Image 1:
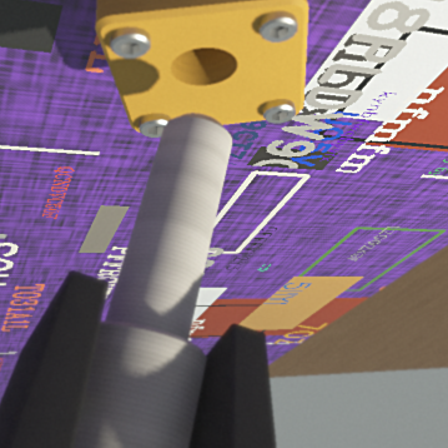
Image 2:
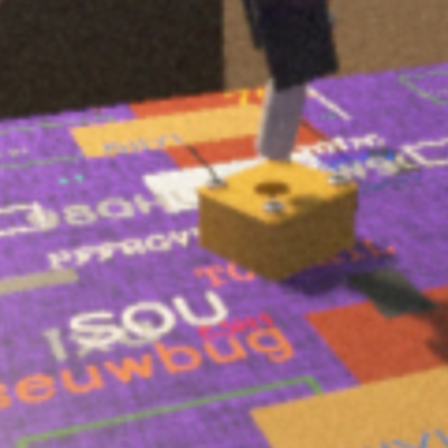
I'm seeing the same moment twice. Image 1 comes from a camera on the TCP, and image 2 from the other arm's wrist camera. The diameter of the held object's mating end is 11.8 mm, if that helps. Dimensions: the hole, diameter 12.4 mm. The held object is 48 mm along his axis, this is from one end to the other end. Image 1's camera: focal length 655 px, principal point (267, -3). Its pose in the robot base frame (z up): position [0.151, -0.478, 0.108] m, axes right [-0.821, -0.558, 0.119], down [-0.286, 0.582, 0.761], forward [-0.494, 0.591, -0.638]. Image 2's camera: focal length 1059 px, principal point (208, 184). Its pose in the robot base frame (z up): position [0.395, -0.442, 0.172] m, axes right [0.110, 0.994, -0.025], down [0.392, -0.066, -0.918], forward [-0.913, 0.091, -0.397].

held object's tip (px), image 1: (200, 125)
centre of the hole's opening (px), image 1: (204, 67)
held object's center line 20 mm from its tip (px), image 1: (170, 241)
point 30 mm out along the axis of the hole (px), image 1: (215, 228)
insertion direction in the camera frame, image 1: [-0.12, -0.76, 0.64]
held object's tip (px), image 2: (273, 153)
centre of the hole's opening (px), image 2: (272, 188)
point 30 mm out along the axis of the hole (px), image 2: (272, 97)
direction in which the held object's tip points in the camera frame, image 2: [-0.14, 0.79, 0.59]
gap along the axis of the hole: 12 mm
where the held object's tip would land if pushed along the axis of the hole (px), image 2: (273, 191)
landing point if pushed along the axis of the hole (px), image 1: (196, 65)
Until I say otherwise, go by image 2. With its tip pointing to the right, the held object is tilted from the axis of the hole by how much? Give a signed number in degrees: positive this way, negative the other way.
-10.3
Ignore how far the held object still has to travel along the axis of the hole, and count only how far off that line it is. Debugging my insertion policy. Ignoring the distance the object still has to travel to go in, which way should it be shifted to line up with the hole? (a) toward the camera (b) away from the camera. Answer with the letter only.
b
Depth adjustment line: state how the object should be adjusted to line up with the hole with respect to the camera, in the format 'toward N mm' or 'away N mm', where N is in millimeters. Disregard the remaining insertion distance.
away 2 mm
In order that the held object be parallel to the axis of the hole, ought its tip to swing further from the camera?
no
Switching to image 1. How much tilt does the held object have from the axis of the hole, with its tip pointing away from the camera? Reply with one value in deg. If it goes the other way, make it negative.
0.5
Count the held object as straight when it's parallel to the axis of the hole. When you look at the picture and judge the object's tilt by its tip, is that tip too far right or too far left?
The tip is too far right.
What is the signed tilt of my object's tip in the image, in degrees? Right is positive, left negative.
16.3°
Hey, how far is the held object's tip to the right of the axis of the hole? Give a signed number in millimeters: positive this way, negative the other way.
-1
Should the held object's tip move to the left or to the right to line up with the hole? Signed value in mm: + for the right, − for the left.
1
